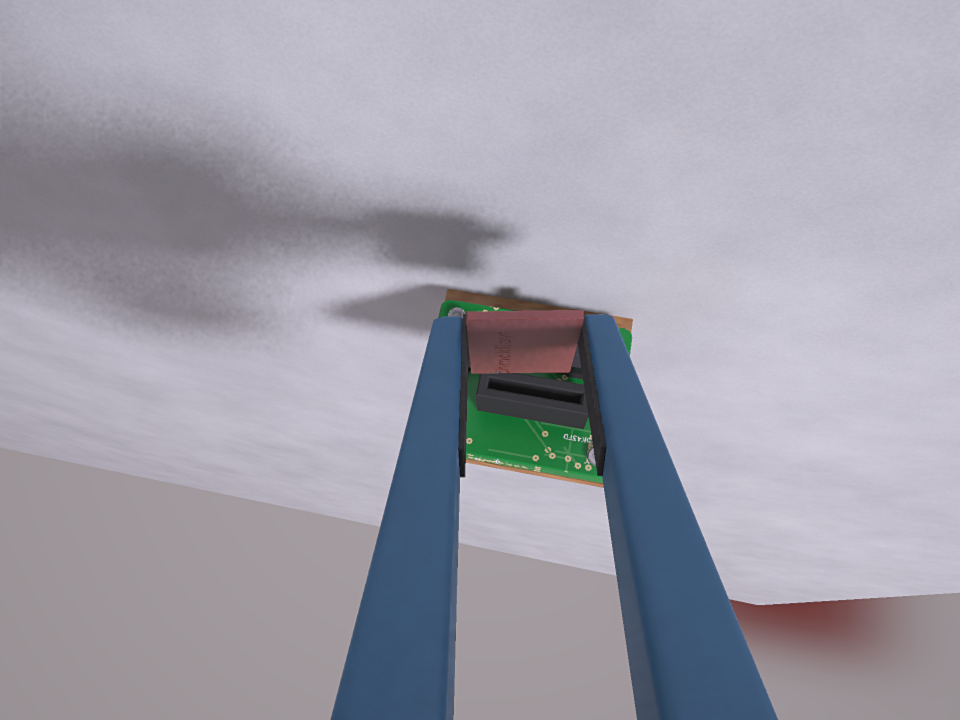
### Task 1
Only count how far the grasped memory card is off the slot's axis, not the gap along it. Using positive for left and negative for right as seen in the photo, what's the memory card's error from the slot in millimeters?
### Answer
+4.2 mm
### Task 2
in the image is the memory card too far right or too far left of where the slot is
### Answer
too far left
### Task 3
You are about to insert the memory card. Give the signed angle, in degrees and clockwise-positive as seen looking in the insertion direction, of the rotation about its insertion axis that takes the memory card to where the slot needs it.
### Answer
+11.3°
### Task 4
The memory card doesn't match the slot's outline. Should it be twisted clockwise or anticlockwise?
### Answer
clockwise
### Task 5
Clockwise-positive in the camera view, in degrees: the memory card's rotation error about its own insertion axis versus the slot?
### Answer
-11.3°
